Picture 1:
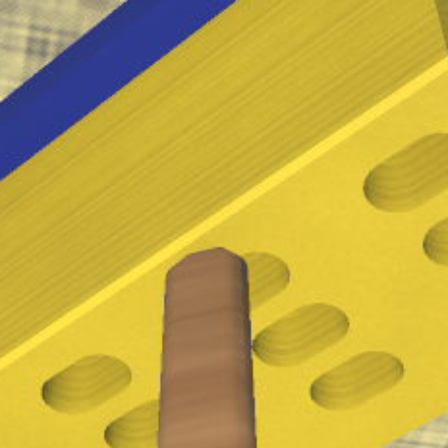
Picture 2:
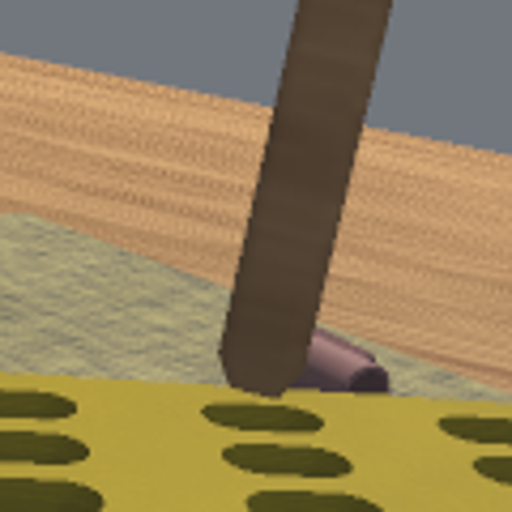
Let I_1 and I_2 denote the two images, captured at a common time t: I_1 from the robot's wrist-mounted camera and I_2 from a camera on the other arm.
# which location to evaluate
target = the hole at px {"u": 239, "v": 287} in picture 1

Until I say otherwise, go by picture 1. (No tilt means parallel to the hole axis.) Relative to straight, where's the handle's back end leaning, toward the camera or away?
It's leaning toward the camera.
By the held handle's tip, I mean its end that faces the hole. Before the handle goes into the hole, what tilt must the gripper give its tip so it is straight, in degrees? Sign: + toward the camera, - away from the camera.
+12°
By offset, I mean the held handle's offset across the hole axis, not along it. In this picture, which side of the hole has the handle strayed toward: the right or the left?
It has strayed toward the left.
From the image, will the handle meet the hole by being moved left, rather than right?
No
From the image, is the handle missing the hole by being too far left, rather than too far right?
Yes
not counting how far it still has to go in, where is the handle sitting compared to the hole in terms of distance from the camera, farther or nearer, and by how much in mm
nearer, 6 mm
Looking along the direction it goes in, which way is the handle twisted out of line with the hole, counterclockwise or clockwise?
It's twisted 26° clockwise out of line.
